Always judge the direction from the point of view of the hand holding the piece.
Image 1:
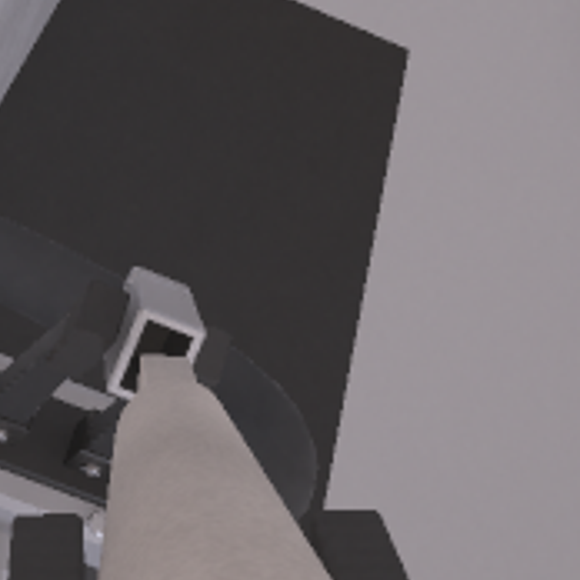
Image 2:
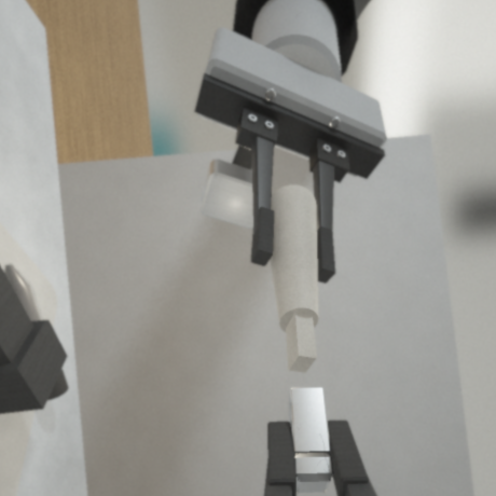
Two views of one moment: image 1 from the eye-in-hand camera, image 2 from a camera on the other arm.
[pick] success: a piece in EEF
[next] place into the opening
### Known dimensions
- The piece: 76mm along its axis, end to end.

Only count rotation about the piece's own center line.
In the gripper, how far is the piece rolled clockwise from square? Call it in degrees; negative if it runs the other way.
5

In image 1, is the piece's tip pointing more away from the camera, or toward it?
away
